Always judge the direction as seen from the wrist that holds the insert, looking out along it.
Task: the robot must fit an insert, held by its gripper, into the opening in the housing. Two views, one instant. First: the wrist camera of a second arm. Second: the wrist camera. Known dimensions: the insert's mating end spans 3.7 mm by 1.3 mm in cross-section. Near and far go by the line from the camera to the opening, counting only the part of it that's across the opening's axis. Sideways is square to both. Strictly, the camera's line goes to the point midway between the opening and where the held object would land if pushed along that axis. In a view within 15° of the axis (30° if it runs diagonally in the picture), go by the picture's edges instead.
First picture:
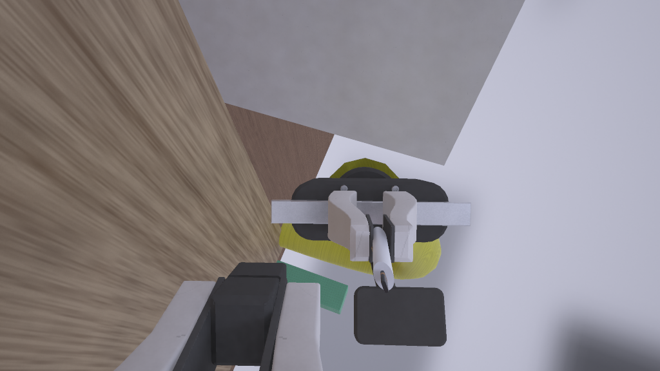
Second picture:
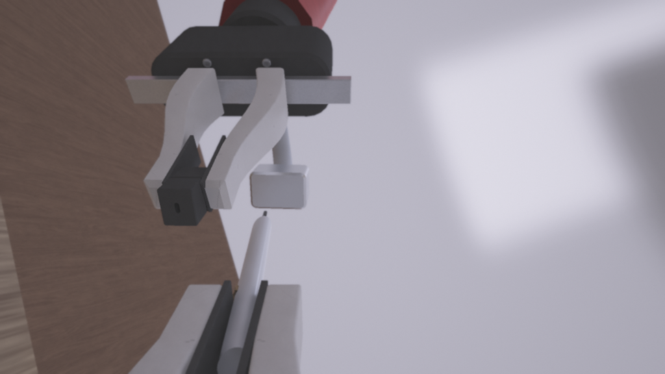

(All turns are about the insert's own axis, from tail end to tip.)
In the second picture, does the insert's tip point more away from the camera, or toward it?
away
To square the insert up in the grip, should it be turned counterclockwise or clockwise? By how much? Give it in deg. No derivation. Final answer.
counterclockwise, 21°
